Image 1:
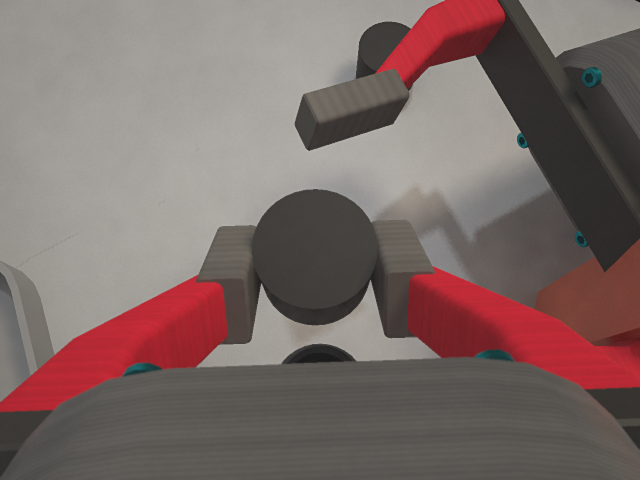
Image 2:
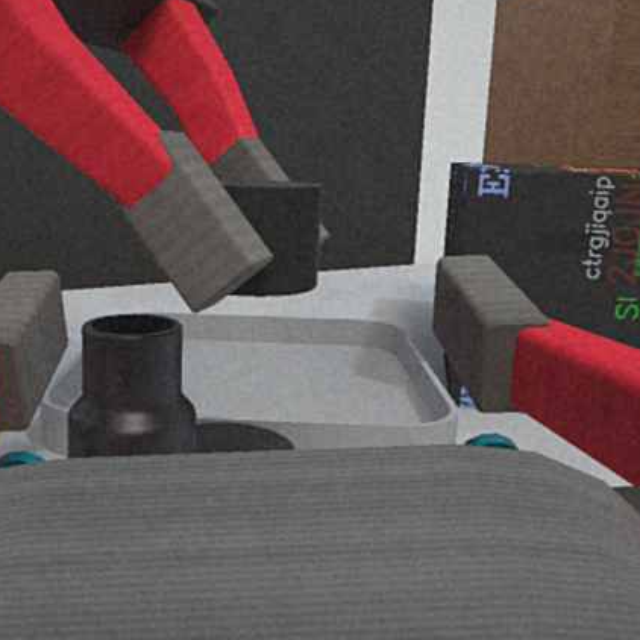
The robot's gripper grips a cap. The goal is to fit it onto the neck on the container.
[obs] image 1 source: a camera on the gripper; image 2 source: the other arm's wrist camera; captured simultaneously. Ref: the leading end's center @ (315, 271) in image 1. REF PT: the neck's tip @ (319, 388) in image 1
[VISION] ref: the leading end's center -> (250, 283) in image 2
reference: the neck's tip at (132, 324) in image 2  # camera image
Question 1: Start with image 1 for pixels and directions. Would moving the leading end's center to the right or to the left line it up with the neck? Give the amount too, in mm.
0.9 mm right
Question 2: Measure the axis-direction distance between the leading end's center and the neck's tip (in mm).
10.6
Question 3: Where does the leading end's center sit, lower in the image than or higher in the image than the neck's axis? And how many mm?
24.9 mm higher
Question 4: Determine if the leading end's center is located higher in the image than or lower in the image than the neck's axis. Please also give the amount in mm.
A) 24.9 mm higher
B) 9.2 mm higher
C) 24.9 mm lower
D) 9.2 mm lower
A
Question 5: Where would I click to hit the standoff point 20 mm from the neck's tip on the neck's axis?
(319, 381)
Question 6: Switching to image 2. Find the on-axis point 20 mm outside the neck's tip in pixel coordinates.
(132, 223)
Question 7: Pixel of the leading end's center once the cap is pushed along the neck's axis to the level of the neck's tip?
(248, 339)
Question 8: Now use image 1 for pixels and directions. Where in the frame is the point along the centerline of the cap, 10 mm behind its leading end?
(315, 259)
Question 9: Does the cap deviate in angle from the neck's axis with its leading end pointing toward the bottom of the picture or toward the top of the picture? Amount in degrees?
0 deg
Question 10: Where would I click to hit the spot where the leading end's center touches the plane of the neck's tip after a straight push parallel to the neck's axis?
(316, 283)
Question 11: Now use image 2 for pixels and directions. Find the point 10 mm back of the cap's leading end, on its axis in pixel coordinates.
(252, 229)
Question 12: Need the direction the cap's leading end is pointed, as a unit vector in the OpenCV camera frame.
[-0.03, 0.98, 0.19]
